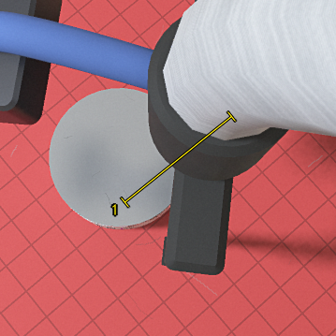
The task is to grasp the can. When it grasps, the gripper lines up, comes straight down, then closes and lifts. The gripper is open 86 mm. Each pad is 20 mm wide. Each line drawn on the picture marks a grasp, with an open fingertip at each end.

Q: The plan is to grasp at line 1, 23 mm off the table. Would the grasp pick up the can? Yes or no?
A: No
